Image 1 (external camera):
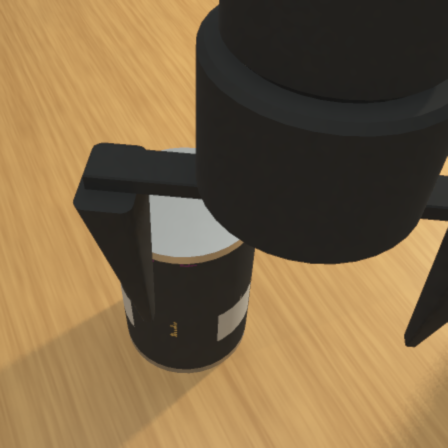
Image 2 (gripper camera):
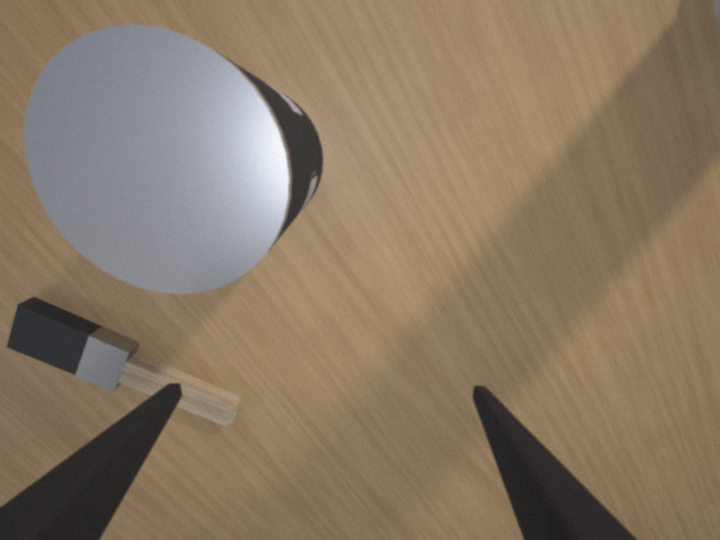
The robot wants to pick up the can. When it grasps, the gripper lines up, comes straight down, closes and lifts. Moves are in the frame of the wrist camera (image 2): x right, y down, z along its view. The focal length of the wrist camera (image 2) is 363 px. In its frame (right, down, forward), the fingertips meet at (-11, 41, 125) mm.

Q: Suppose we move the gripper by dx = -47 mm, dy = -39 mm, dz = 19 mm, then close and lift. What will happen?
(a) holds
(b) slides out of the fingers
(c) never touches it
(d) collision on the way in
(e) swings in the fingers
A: b

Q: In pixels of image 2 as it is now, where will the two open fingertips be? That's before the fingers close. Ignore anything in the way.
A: (85, 275) and (338, 277)

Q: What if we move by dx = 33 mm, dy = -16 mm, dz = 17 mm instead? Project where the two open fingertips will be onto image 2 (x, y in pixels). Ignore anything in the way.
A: (288, 334) and (544, 336)

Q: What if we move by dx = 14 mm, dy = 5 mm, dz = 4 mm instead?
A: (225, 400) and (507, 402)

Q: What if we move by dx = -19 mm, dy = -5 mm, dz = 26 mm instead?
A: (167, 356) and (408, 358)

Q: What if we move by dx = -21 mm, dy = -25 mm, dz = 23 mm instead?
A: (157, 308) and (403, 311)
